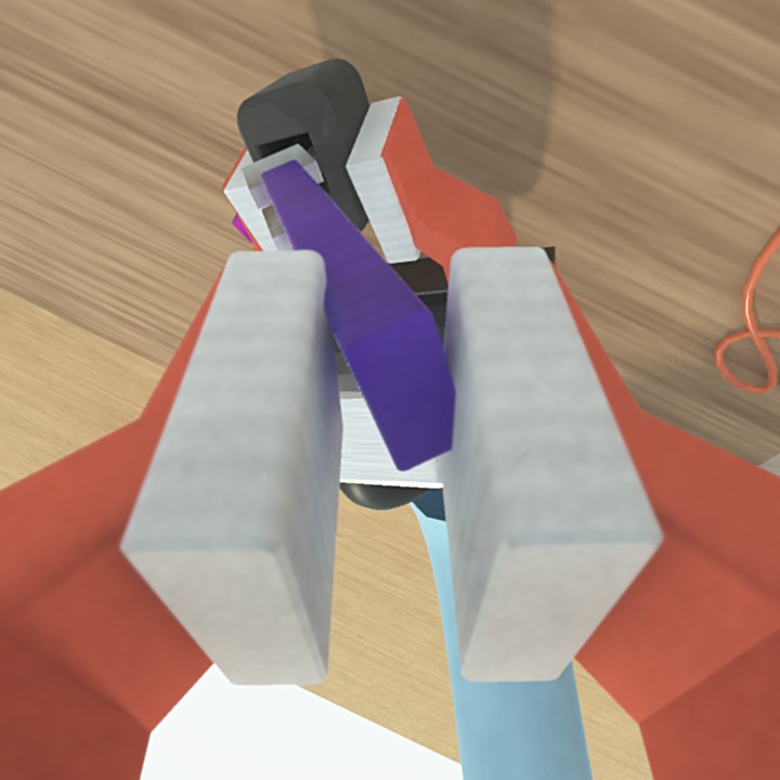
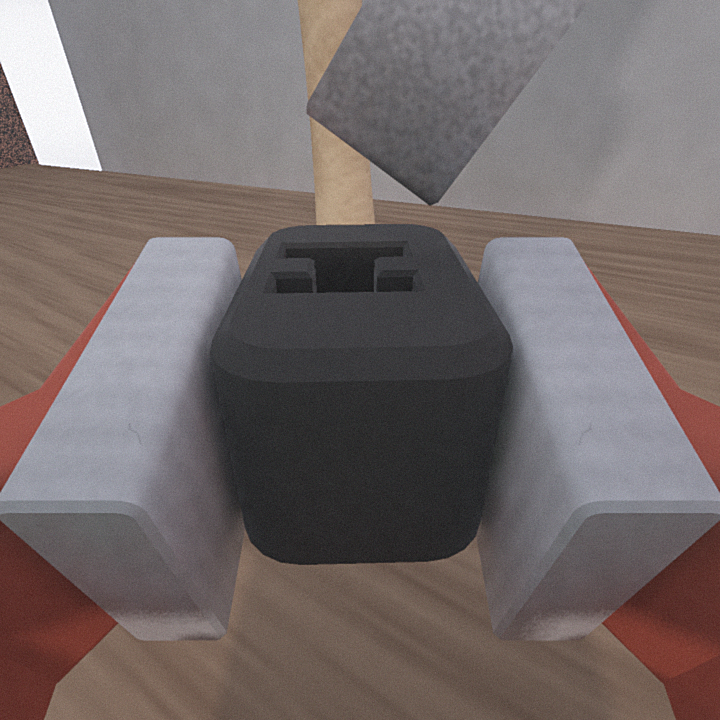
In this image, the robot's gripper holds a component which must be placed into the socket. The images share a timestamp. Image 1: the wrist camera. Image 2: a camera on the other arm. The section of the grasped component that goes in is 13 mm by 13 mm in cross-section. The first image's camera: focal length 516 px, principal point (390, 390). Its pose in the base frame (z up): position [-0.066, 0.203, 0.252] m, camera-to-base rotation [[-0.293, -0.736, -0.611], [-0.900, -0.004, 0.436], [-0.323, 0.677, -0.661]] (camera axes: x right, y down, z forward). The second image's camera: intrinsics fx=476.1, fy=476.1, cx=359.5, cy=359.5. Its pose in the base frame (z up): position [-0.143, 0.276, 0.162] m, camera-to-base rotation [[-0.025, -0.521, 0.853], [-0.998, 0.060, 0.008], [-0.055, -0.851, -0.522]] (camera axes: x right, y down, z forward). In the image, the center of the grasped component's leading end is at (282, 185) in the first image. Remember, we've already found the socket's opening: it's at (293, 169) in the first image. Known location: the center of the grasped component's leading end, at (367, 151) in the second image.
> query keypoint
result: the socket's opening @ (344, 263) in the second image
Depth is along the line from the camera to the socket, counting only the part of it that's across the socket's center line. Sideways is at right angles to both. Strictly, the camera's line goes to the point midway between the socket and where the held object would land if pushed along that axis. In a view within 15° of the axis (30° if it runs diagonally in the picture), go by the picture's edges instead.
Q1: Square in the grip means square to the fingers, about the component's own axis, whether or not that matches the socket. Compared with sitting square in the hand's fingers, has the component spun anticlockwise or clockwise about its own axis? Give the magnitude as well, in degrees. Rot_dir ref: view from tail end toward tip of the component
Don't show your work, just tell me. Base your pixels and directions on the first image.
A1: 18° anticlockwise
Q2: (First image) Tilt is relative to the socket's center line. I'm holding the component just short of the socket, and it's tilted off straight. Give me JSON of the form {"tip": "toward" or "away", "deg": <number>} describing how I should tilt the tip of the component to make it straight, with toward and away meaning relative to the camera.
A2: {"tip": "toward", "deg": 33}
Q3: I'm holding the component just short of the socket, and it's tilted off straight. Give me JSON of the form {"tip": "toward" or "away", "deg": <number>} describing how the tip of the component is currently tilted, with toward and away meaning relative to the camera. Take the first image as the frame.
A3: {"tip": "away", "deg": 33}
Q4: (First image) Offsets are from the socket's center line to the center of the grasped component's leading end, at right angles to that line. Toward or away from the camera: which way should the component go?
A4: Away from the camera
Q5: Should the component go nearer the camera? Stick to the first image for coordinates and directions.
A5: No
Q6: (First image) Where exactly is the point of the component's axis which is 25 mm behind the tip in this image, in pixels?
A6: (300, 214)
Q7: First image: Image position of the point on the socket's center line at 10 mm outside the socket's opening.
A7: (275, 187)
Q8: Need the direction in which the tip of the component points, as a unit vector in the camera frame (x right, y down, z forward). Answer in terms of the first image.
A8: [-0.30, -0.53, 0.80]
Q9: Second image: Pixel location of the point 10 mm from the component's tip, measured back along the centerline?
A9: (435, 45)
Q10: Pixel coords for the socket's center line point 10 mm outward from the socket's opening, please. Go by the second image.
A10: (341, 161)
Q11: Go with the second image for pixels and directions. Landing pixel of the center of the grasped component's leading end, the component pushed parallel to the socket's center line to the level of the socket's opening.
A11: (367, 262)
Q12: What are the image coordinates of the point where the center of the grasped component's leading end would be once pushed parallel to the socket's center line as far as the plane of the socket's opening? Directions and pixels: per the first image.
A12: (302, 166)
